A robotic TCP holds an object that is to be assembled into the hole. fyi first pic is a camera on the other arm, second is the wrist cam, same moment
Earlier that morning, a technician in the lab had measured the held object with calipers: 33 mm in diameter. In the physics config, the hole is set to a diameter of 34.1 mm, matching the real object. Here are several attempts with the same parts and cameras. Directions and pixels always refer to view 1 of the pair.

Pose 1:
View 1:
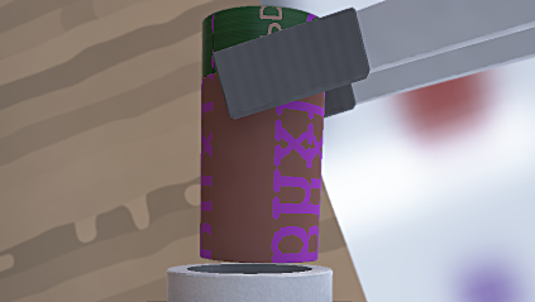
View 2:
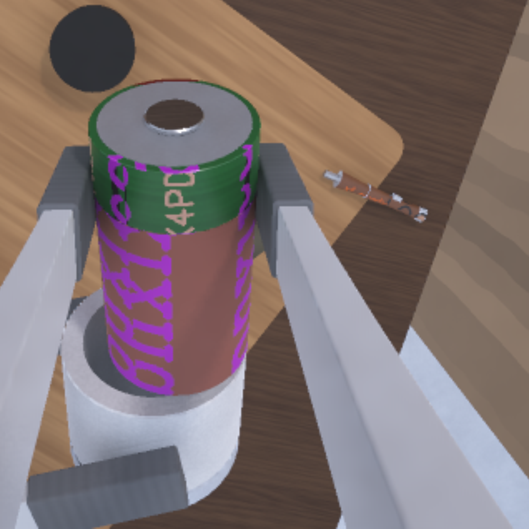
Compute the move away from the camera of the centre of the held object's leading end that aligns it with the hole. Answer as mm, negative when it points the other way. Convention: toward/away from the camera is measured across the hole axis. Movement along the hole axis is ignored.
-5

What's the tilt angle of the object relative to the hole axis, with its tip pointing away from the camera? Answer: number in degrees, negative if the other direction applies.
+1

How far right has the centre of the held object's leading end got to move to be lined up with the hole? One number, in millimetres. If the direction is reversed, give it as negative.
-3
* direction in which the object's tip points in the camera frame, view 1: [-0.03, 0.99, 0.16]

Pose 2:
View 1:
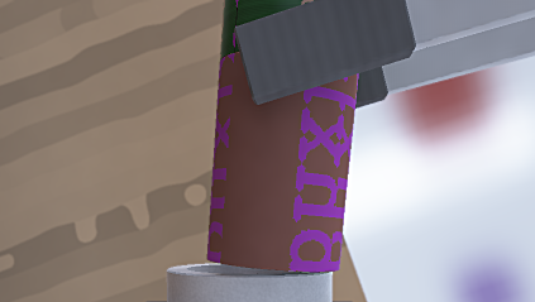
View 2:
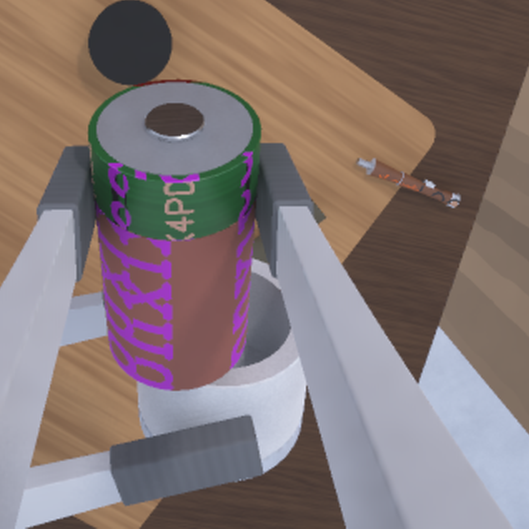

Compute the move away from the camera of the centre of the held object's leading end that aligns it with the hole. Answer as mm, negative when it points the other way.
+12

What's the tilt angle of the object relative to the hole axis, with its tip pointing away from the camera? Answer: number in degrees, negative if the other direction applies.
0

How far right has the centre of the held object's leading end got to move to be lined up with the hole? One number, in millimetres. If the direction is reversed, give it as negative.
-6
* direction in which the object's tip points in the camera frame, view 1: [-0.08, 0.99, 0.14]

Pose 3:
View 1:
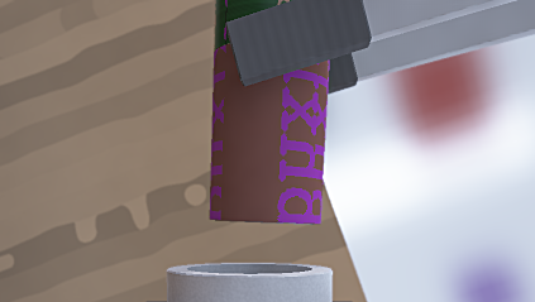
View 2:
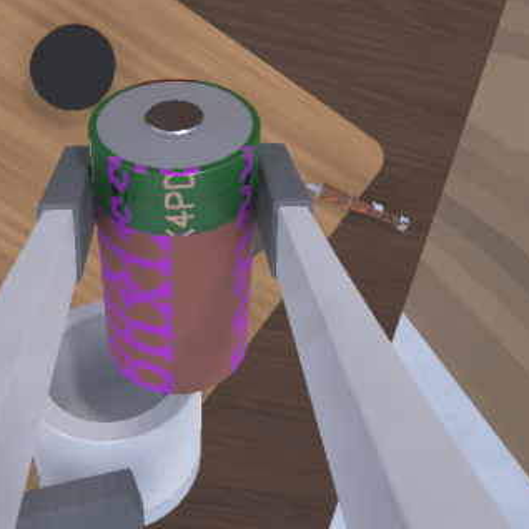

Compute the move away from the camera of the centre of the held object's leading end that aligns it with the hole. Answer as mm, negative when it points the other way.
-16

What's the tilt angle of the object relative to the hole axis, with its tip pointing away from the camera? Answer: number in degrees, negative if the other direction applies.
0

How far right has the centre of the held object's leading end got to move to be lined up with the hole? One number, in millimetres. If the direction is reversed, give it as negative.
-4
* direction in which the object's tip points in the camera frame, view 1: [-0.04, 0.99, 0.14]

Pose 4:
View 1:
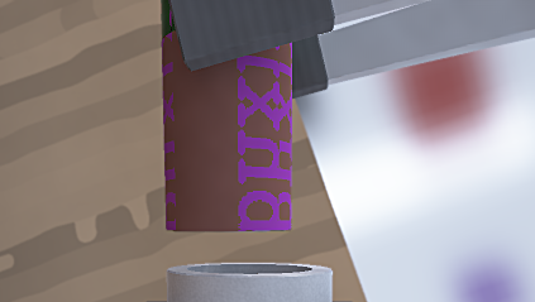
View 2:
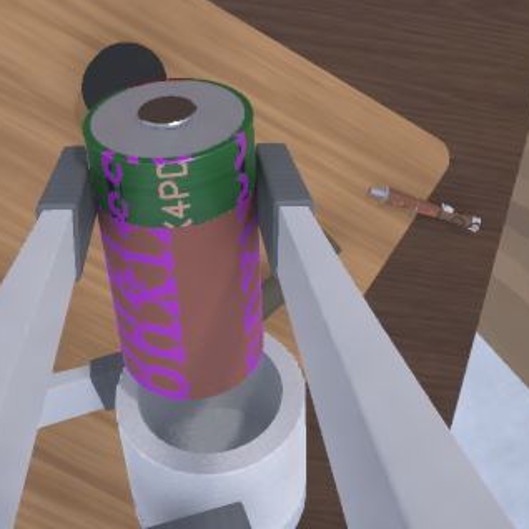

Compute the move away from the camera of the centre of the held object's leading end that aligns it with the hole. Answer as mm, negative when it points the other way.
+2

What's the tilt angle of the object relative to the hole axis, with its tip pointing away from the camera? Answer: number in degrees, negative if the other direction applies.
0

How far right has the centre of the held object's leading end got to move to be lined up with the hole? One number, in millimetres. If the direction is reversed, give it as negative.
+5
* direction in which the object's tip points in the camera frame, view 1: [0.00, 0.99, 0.13]
